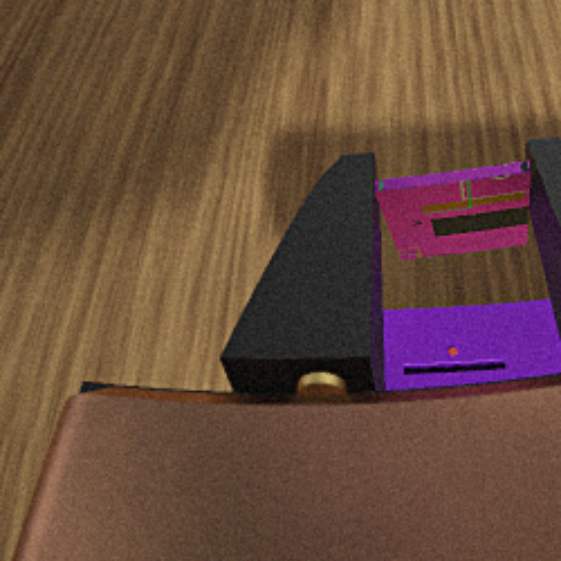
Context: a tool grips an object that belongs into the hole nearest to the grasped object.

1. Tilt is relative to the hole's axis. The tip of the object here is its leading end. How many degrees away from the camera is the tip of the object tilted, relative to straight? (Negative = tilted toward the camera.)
12°

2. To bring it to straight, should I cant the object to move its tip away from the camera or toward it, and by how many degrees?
Tip toward the camera, 12°

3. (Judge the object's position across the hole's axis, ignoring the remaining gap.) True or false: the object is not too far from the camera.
False

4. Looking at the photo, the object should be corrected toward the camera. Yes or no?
Yes

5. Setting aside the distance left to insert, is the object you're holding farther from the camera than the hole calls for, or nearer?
Farther

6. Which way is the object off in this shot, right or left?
It's off to the right.

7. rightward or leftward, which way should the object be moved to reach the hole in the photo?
leftward

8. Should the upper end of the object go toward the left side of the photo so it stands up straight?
No

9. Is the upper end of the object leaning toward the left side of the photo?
Yes

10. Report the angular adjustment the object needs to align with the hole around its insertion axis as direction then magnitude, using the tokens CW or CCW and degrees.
CW 2

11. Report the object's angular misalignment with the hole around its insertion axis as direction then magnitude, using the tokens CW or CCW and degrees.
CCW 2

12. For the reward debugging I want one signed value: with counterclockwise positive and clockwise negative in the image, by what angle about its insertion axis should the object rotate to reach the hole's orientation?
-2°
